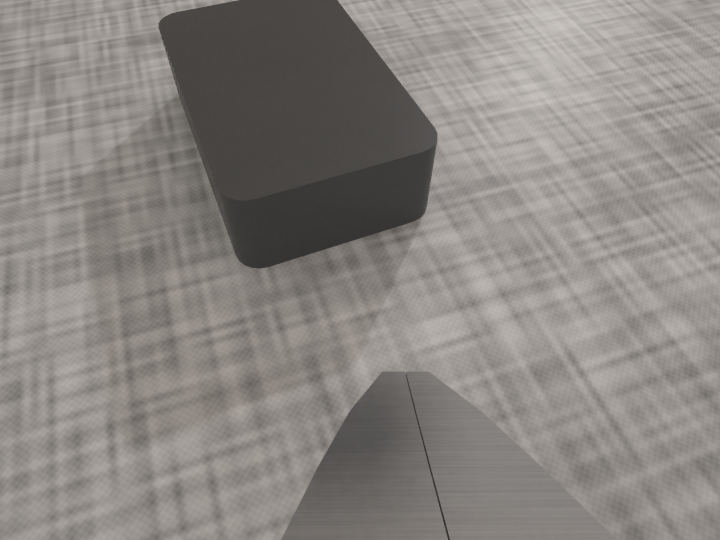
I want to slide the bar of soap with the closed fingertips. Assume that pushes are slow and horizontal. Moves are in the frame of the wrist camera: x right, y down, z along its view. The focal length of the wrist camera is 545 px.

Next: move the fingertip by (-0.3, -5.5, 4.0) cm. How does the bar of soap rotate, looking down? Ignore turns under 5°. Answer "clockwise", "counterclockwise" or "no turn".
counterclockwise
